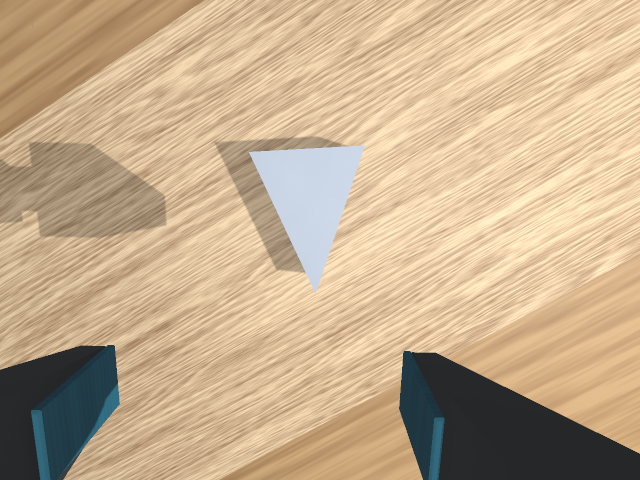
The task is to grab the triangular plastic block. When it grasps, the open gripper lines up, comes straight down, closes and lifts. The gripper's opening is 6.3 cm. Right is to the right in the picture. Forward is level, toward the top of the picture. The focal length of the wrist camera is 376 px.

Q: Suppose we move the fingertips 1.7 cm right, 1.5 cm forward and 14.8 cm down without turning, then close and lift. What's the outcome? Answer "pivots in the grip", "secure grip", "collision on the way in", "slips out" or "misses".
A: secure grip
